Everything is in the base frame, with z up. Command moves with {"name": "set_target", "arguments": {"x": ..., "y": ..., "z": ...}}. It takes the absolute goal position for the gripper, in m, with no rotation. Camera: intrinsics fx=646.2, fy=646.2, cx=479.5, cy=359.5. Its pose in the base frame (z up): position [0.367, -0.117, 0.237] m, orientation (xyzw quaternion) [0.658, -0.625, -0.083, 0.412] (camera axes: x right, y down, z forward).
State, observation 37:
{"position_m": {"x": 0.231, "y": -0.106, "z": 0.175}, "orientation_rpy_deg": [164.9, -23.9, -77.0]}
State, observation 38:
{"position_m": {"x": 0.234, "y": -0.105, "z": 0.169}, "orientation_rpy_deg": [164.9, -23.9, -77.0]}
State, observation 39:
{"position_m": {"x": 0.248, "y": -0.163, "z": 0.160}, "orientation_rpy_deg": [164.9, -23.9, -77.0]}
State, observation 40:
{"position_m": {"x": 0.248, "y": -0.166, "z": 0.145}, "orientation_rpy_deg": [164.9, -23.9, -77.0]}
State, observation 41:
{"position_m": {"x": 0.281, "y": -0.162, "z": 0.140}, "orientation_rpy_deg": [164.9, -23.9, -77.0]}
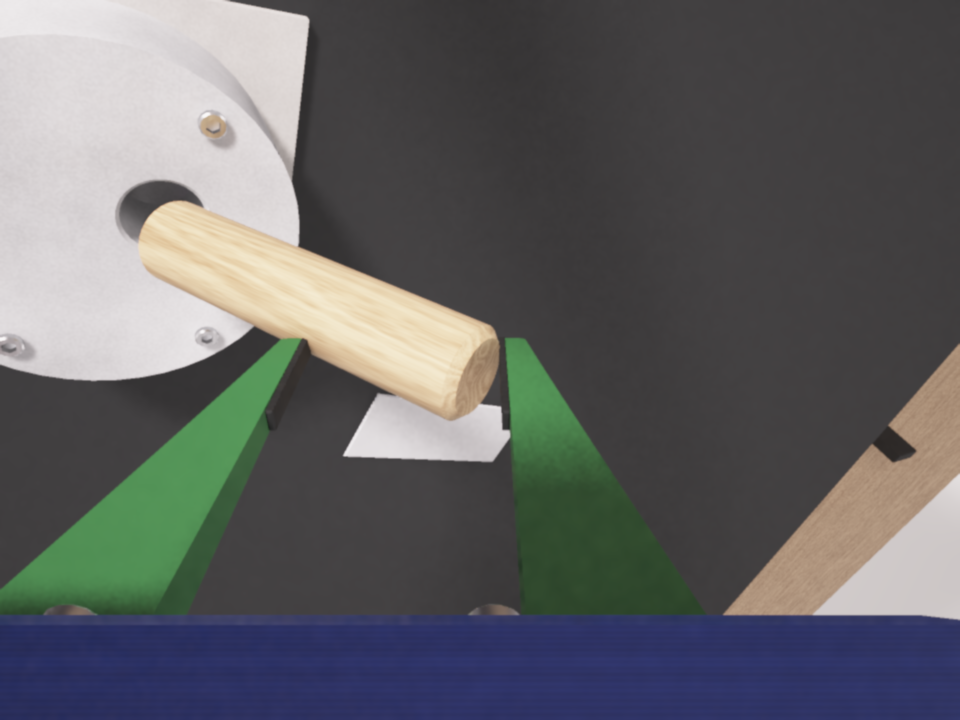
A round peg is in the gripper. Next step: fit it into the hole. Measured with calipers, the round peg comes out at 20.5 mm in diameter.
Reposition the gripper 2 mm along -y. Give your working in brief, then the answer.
Now at {"x": 0.281, "y": -0.162, "z": 0.140}
Move by {"x": 0.000, "y": -0.002, "z": 0.000}
x: 0.281 + 0.000 = 0.281
y: -0.162 - 0.002 = -0.164
z: 0.140 + 0.000 = 0.140
Answer: {"name": "set_target", "arguments": {"x": 0.281, "y": -0.164, "z": 0.140}}
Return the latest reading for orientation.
[164.9, -23.9, -77.0]
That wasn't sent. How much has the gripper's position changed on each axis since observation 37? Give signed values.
{"x": 0.050, "y": -0.056, "z": -0.035}
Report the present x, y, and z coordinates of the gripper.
{"x": 0.281, "y": -0.162, "z": 0.140}
